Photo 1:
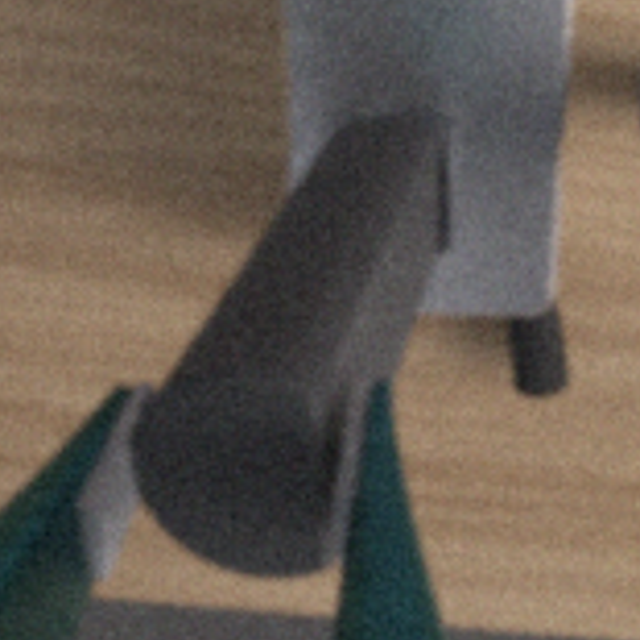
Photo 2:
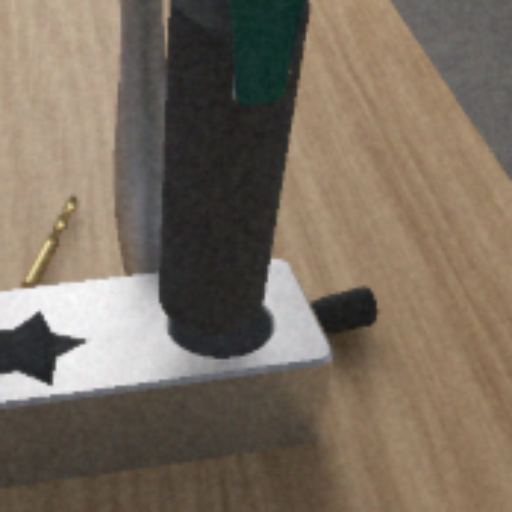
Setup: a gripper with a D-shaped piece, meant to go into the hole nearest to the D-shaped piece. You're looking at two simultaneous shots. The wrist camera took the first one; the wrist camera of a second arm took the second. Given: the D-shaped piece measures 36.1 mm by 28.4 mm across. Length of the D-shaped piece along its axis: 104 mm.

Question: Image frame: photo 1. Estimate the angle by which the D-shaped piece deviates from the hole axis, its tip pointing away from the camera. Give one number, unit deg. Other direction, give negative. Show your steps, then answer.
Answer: Tip at [392, 188]
50 mm back along its center line: [341, 296]
If it were straight, that would be at [379, 292]
The difference has a component of 9.3 px away from the camera
At about 4.91 px/mm, that's 9.3 / 4.91 = 1.9 mm
Its back end leans asin(1.9 / 50) = 2° that way, so its tip points toward the camera
Answer: -2
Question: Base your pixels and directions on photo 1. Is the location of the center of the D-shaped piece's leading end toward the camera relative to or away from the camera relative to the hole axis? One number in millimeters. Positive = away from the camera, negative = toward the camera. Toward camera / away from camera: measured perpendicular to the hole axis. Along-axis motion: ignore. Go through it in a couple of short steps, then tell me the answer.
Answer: Photo 1: tip at [392, 188], hole at [404, 185]
Photo 2: tip at [210, 299], hole at [220, 323]
Let g be the gap along the axis, d the offset away from photo 1's camera, and s the offset to the right in photo 1
s ≈ -2.7 mm
In photo 1 it looks 1.0 mm out along the axis: 0.37 g + 0.93 d + 0.01 s = 1.0
In photo 2 it looks 8.0 mm out along the axis: 0.79 g + 0.09 d + 0.6 s = 8.0
Solving: g = 12.6 mm, d = -3.9 mm
Answer: -3.9
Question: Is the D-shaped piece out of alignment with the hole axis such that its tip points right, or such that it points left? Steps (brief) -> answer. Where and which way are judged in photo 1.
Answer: Tip at [392, 188]
50 mm back along its center line: [341, 296]
If it were straight, that would be at [379, 292]
The difference has a component of 37.6 px left
At about 5.51 px/mm, that's 37.6 / 5.51 = 6.8 mm
Its back end leans asin(6.8 / 50) = 8° that way, so its tip points right
Answer: right
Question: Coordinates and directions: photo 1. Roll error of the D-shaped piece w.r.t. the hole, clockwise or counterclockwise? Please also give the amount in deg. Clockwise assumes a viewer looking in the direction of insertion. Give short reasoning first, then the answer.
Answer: Across its tip, its midline runs from [335, 186] to [449, 191]
Matched to the hole, that would run from [335, 184] to [449, 193]
So it's rolled about 2° counterclockwise
Answer: 2° counterclockwise
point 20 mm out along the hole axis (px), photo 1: [400, 219]
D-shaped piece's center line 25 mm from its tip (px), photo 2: [216, 242]
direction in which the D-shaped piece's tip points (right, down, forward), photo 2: [-0.02, 0.59, 0.80]
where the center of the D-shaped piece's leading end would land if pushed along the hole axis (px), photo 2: [210, 328]
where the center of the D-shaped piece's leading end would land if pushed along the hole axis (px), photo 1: [394, 168]
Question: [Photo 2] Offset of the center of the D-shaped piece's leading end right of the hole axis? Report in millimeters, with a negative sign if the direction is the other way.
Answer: -3.6
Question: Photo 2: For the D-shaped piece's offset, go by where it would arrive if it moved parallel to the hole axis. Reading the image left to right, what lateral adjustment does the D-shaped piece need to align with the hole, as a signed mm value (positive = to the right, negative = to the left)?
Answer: +3.6 mm
